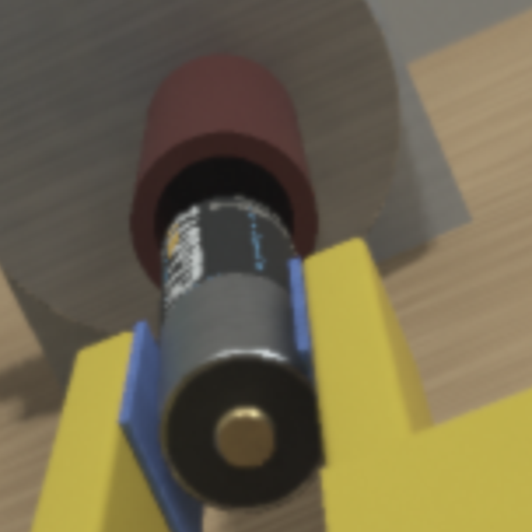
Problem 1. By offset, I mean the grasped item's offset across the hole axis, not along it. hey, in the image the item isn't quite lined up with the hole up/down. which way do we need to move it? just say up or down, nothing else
up

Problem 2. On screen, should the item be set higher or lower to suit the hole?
higher
